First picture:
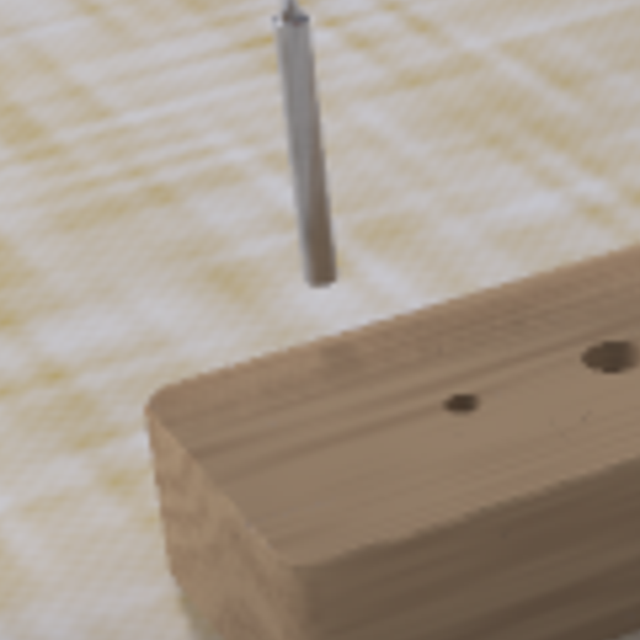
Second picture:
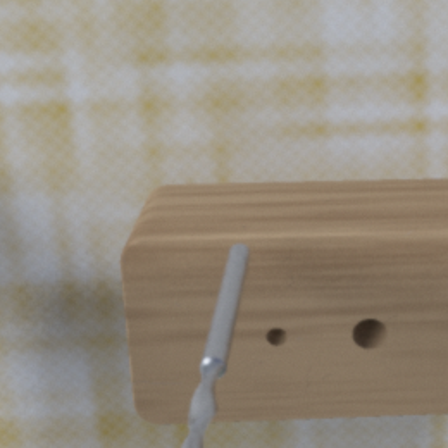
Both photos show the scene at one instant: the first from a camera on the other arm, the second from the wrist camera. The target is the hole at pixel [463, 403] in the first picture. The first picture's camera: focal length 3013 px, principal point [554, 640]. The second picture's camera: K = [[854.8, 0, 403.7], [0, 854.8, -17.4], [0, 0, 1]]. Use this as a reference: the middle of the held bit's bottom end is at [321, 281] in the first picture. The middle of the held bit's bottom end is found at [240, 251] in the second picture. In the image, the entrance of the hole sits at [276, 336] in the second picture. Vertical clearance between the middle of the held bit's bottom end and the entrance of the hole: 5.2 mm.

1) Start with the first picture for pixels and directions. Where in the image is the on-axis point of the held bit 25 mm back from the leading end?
[291, 25]
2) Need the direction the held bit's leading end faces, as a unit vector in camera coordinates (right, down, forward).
[0.06, 0.83, 0.56]
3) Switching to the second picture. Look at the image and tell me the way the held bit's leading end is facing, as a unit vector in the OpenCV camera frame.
[-0.05, -0.26, 0.96]
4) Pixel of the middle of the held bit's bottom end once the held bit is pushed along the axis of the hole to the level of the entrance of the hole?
[244, 233]
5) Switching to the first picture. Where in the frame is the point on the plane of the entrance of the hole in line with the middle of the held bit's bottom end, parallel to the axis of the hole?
[326, 331]
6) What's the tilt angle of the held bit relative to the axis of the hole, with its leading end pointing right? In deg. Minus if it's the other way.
0
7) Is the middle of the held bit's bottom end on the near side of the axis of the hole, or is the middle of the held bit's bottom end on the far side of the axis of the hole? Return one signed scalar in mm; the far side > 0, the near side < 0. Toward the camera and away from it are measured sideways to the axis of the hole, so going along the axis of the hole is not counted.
16.1
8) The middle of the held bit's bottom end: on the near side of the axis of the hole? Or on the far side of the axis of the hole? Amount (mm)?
Far side, 16.1 mm
